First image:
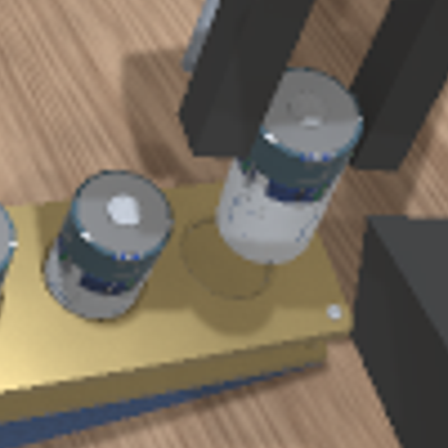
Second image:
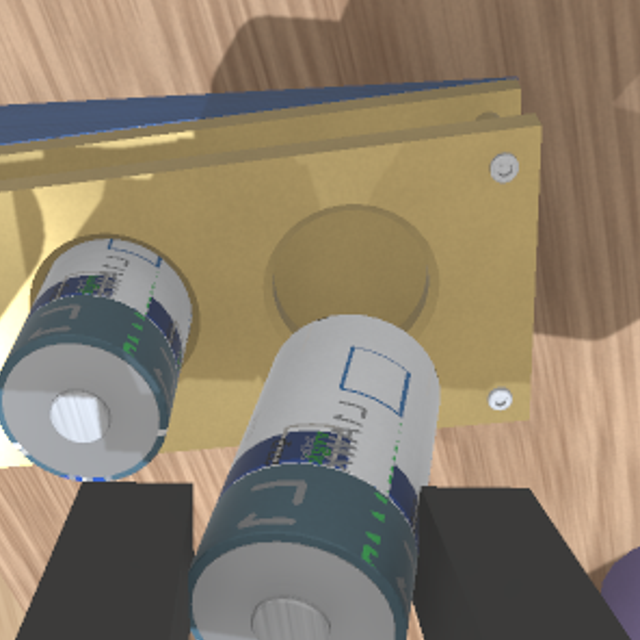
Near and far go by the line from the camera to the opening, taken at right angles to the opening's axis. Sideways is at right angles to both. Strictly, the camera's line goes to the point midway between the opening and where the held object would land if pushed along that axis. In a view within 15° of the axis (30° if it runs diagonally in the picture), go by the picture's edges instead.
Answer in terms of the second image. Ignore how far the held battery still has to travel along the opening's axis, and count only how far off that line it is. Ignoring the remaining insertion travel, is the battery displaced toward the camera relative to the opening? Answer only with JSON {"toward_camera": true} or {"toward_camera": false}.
{"toward_camera": false}

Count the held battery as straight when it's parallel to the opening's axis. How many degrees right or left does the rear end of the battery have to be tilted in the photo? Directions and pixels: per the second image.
10° right.
